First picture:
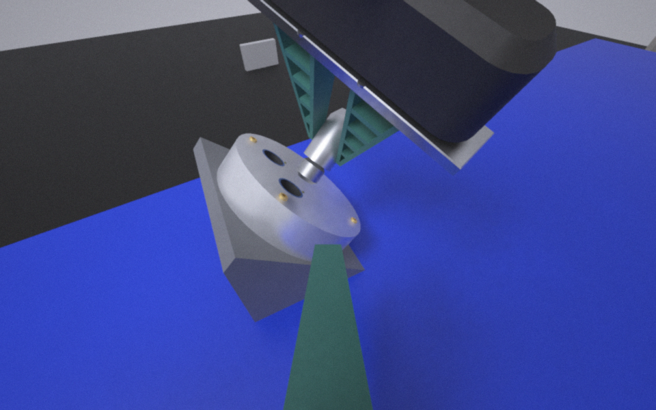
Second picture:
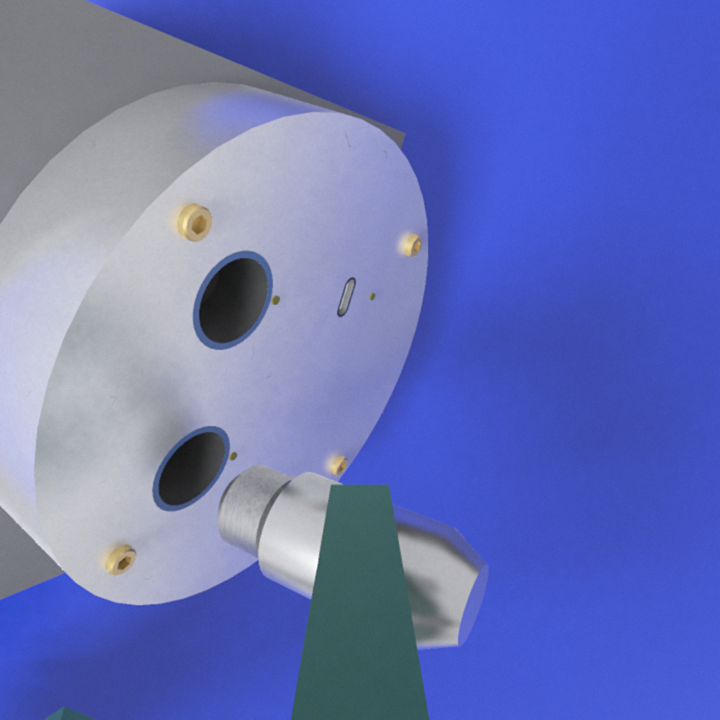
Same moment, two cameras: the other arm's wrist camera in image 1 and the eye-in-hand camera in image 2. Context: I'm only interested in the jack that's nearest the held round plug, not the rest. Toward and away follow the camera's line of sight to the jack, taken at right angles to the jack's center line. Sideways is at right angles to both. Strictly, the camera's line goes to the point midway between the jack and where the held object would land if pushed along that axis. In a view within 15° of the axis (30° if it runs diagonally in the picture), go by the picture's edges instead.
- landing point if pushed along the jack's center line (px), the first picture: (295, 191)
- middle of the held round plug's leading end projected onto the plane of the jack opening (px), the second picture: (202, 473)
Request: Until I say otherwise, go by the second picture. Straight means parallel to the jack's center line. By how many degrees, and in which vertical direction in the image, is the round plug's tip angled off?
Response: 11° down
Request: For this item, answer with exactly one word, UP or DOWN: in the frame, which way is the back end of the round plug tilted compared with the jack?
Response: UP
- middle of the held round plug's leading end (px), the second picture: (237, 500)
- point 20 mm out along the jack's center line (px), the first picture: (308, 165)
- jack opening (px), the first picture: (290, 187)
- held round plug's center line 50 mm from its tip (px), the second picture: (467, 601)
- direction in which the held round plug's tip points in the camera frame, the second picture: [-0.86, -0.24, 0.44]
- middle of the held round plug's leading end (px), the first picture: (304, 179)
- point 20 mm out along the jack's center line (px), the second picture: (261, 520)
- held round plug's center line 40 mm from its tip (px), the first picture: (339, 129)
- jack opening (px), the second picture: (193, 468)
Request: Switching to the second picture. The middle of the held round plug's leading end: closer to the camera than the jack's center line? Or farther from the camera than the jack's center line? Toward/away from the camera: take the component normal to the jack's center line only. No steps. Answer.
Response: farther
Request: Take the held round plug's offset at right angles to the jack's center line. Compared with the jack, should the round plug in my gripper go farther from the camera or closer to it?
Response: It should go closer to the camera.
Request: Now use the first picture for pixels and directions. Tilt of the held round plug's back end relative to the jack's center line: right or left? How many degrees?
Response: left, 3°
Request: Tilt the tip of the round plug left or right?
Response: Left
